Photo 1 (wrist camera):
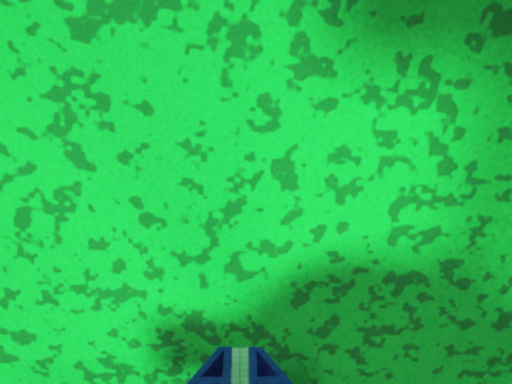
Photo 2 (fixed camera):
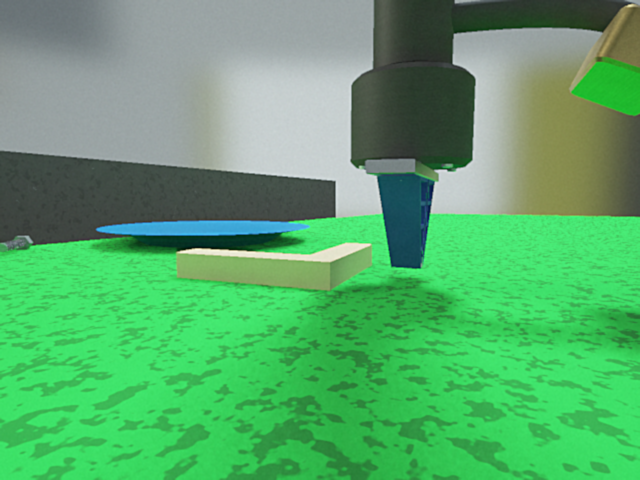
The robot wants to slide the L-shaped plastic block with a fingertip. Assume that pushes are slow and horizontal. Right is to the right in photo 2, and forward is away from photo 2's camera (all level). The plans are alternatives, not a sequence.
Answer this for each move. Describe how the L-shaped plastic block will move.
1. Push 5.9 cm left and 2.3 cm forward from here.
It slides along with almost no turn.
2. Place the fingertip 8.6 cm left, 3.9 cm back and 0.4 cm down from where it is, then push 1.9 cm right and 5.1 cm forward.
It slides along with almost no turn.
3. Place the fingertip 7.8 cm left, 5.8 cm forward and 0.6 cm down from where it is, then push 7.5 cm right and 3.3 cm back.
It slides, and turns clockwise by about 20° (seen from above).
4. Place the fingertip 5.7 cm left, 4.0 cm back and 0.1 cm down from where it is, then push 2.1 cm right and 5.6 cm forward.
It slides, and turns counterclockwise by about 30° (seen from above).
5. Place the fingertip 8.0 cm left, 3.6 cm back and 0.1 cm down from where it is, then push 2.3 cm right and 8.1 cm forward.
It slides along with almost no turn.
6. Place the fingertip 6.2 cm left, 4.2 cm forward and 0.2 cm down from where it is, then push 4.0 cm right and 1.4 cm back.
It slides, and turns clockwise by about 10° (seen from above).
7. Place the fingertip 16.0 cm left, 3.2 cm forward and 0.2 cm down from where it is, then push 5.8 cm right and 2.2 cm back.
It slides, and turns counterclockwise by about 10° (seen from above).
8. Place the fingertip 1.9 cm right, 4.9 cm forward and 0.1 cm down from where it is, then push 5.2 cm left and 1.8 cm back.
It slides along with almost no turn.
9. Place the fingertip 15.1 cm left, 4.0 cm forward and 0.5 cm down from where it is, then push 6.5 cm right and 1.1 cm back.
It slides along with almost no turn.
